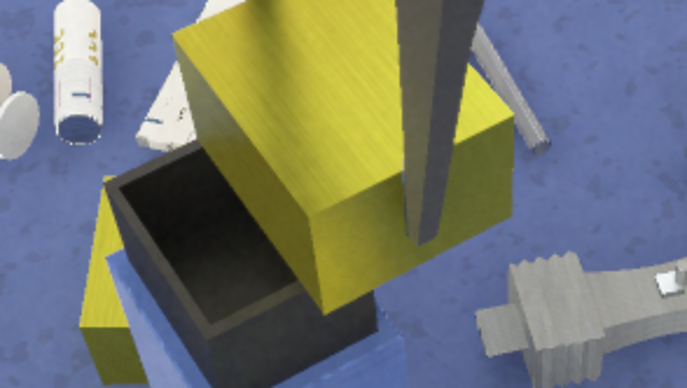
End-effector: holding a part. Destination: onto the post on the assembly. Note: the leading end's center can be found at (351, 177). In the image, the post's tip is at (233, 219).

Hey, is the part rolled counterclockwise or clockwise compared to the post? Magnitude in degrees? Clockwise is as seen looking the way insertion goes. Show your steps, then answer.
Across its leading end, its midline runs from (257, 223) to (440, 132)
Matched to the post, that would run from (257, 223) to (440, 132)
So it's rolled about 0°
=> 0°
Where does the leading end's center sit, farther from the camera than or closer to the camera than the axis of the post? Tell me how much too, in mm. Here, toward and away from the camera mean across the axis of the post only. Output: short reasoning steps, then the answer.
Leading end at (351, 177), post at (233, 219)
Gap along the axis ≈ 1.7 mm
Pushed straight on, it lands at (351, 183)
Its miss has a component of 16.5 px farther from the camera
Scale that way ≈ 4.02 px/mm
Offset = 16.5 / 4.02 = 4.1 mm
=> Farther, 4.1 mm
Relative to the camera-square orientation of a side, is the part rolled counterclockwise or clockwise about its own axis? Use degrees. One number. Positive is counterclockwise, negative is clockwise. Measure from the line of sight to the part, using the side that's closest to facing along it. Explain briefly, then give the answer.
Across its leading end, its midline runs from (257, 223) to (440, 132)
Square to the camera, that would run from (245, 189) to (456, 165)
So it's rolled about 25° counterclockwise
=> 25
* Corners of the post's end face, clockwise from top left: (102, 183), (257, 109), (369, 256), (206, 340)
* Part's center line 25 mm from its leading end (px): (340, 87)
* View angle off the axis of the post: 39°
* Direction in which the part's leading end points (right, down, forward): [0.03, 0.55, 0.83]
